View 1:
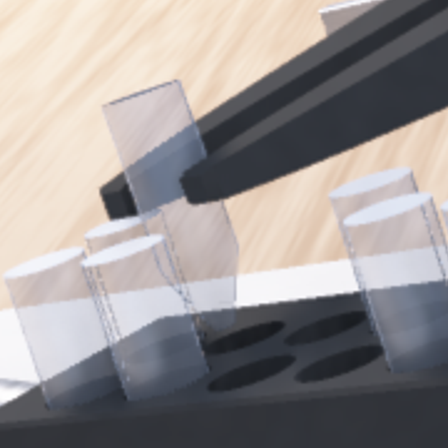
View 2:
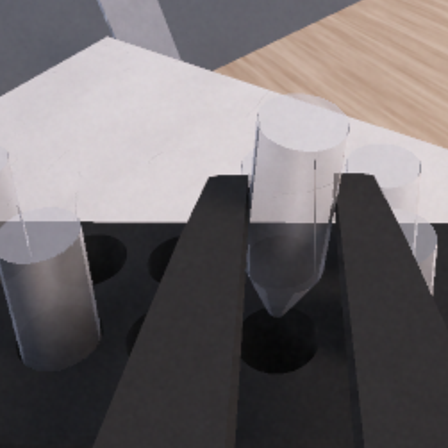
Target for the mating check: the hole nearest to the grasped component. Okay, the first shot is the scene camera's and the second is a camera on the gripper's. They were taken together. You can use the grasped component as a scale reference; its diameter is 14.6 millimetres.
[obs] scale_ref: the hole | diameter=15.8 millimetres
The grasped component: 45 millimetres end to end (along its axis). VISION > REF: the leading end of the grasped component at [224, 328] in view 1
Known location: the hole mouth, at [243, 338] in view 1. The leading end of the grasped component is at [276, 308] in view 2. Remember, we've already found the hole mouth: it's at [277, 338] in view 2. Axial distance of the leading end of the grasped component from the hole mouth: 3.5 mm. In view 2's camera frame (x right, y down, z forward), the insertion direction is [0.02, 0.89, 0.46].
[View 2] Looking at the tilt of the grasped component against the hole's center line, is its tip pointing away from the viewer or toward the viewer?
away
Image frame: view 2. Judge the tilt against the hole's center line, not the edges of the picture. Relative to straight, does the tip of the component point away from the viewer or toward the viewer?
away
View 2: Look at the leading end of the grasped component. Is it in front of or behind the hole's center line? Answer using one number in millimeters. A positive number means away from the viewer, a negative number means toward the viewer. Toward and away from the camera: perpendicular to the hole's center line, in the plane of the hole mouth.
+3.8
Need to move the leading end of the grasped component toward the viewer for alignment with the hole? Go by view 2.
yes
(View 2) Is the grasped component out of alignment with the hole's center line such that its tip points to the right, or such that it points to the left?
left
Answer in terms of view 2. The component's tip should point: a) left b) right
b
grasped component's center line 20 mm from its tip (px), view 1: [187, 223]
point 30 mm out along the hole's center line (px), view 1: [191, 182]
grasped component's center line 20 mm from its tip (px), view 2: [287, 233]
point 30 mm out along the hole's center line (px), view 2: [272, 210]
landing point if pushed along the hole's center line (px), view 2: [277, 322]
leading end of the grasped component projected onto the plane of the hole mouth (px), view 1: [230, 346]
